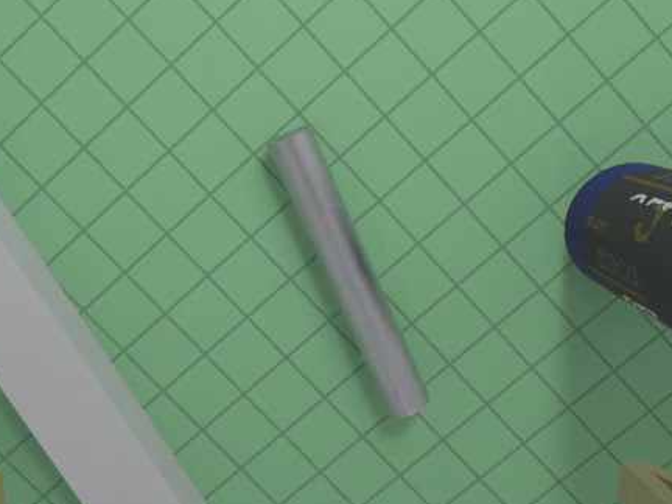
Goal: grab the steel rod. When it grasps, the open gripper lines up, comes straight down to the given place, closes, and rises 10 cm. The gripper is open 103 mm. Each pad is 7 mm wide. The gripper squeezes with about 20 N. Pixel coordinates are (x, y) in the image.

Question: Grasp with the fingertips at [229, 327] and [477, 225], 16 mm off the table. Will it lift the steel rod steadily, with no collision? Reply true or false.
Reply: false
